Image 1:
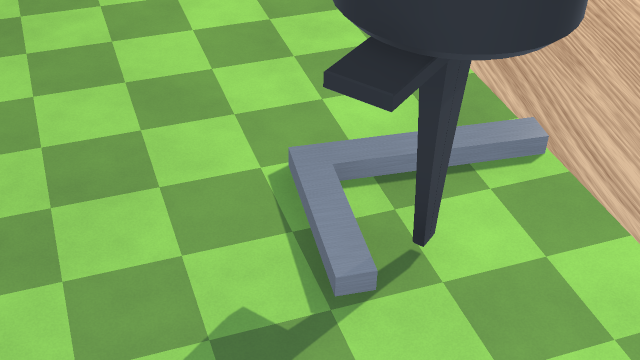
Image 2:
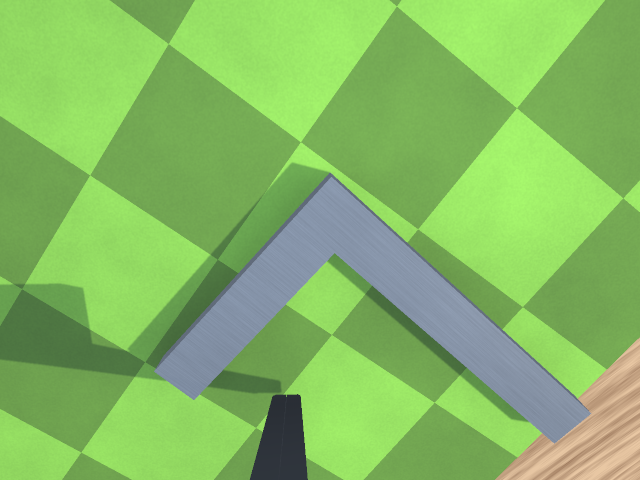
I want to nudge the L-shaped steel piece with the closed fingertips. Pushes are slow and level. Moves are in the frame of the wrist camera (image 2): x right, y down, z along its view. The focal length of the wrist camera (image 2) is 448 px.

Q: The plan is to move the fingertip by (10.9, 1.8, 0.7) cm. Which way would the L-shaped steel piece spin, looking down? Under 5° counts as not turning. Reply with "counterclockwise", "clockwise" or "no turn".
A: no turn
